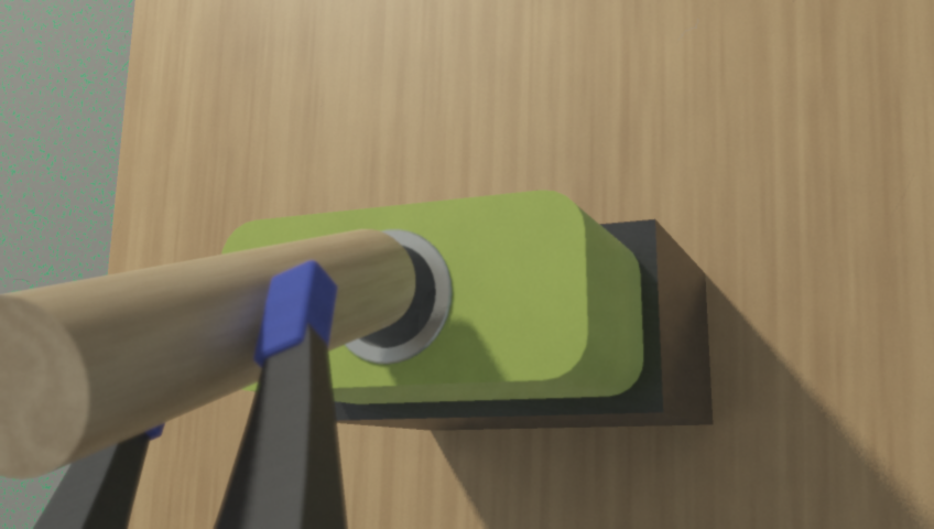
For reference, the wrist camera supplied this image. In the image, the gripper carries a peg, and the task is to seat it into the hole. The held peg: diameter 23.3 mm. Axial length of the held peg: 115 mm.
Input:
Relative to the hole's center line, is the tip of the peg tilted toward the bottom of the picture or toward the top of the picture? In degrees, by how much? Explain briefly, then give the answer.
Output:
Tip at (367, 279)
50 mm back along its center line: (262, 311)
If it were straight, that would be at (246, 235)
The difference has a component of 66.2 px toward the bottom of the picture
At about 5.42 px/mm, that's 66.2 / 5.42 = 12.2 mm
Its back end leans asin(12.2 / 50) = 14° that way, so its tip points toward the top of the picture
So: 14° up

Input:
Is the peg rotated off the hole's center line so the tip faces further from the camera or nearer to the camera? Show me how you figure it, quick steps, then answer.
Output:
Tip at (367, 279)
50 mm back along its center line: (262, 311)
If it were straight, that would be at (246, 235)
The difference has a component of 35.0 px nearer to the camera
At about 4.52 px/mm, that's 35.0 / 4.52 = 7.7 mm
Its back end leans asin(7.7 / 50) = 9° that way, so its tip points further from the camera
So: Further
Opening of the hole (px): (387, 295)
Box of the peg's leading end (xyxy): [321, 229, 415, 329]
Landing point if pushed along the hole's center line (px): (388, 286)
